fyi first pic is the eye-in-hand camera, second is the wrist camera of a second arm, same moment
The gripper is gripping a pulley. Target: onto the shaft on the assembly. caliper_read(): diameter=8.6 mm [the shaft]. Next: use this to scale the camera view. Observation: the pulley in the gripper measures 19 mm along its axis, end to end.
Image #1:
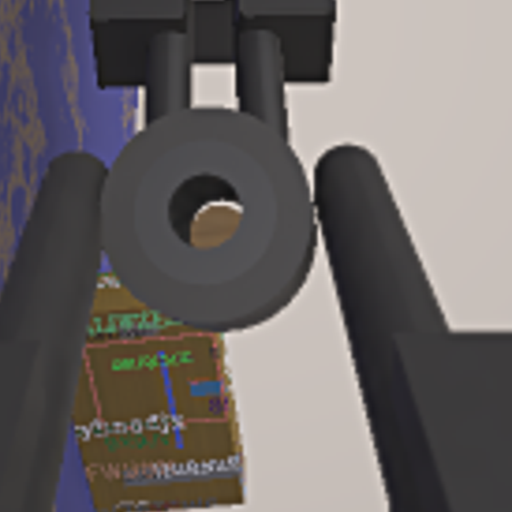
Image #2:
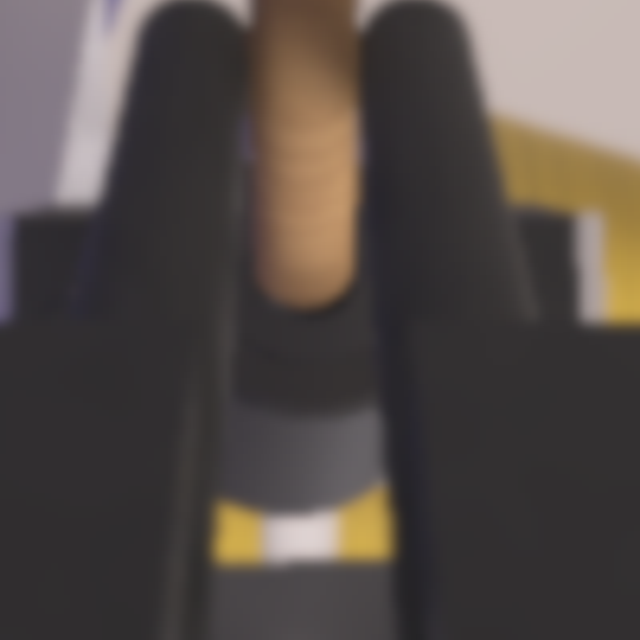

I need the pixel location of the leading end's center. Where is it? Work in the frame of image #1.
(222, 233)
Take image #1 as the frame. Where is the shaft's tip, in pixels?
(220, 234)
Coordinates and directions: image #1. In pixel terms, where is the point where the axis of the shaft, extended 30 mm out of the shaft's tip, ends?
(220, 196)
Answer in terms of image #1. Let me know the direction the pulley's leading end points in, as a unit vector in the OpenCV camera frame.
[0.14, 0.35, 0.92]
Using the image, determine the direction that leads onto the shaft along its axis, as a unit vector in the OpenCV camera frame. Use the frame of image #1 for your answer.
[0.02, 0.36, 0.93]
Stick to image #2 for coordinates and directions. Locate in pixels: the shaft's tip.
(303, 261)
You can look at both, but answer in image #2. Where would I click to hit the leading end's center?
(306, 271)
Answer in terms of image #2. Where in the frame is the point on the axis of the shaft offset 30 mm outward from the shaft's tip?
(303, 427)
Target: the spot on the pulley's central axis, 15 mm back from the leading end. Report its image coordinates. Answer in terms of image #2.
(287, 357)
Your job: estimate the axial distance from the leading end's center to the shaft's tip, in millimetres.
2 mm
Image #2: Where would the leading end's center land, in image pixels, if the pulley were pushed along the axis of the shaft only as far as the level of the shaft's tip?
(306, 261)
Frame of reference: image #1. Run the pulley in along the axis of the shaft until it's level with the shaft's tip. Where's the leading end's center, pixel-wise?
(221, 235)
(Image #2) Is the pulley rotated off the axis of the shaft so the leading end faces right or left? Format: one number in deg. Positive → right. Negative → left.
6.9
